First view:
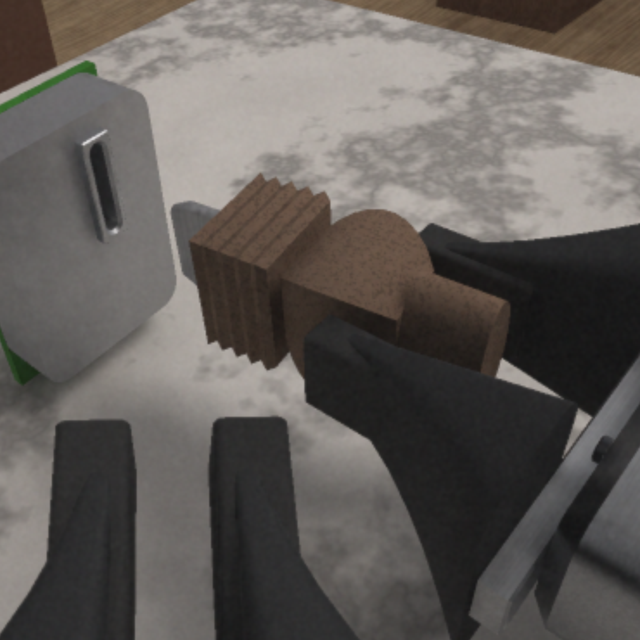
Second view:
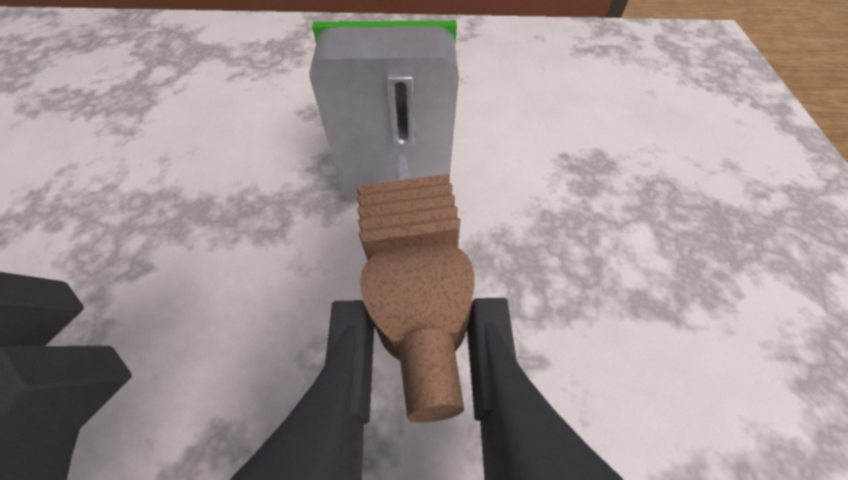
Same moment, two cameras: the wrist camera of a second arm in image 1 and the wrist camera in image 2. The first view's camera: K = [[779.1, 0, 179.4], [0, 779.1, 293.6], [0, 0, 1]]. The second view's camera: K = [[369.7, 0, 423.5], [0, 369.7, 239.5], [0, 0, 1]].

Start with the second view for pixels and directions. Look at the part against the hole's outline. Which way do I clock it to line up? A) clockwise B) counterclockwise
A
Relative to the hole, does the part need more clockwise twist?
Yes.
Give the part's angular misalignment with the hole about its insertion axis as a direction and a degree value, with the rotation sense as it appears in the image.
anticlockwise 2 deg
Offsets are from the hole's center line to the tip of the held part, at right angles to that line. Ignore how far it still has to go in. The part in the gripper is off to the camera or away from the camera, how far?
Away from the camera, 5.4 mm.
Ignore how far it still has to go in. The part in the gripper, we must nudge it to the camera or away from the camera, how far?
To the camera, 5.4 mm.
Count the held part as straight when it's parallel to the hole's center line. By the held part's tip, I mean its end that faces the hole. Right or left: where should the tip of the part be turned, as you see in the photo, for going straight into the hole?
right
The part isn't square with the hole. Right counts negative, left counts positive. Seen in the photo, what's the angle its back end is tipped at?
-7°
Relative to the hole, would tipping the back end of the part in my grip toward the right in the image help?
No
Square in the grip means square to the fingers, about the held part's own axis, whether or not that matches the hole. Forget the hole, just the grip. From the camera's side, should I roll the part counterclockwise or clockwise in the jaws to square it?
clockwise
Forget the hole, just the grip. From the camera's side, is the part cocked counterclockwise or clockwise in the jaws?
counterclockwise
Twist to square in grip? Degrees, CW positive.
+2°
